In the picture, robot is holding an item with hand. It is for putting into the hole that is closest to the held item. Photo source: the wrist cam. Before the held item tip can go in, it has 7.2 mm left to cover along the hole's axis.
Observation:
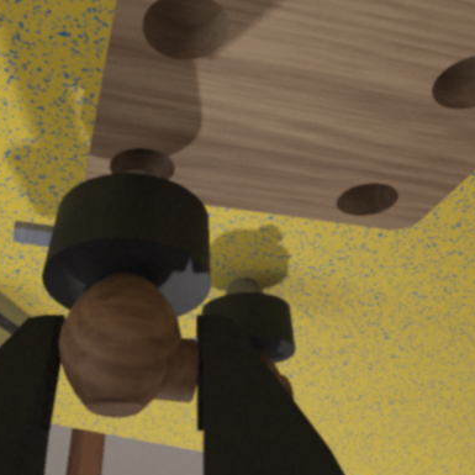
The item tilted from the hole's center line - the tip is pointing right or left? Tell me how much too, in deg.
1 degree right
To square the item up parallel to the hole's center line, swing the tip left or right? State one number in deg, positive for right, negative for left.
-1
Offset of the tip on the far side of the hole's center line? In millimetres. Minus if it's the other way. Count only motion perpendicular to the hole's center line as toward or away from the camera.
-2.8
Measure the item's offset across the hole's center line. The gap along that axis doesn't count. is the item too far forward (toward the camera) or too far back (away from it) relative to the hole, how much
too far forward, 2.8 mm
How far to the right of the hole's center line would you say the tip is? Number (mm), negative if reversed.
-0.9
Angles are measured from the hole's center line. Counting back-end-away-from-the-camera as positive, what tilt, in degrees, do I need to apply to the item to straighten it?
5 degrees
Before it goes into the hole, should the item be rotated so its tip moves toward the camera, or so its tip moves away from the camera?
It should be rotated so its tip moves toward the camera.
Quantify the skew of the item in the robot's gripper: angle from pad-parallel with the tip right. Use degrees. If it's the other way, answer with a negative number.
0
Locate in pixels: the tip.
[137, 184]
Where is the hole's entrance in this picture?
[142, 168]
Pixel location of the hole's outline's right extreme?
[174, 170]
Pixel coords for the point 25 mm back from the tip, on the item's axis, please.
[128, 270]
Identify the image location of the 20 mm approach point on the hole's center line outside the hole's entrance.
[136, 233]
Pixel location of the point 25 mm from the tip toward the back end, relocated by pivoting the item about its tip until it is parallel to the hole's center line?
[129, 275]
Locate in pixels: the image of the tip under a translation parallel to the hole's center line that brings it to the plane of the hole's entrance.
[139, 162]
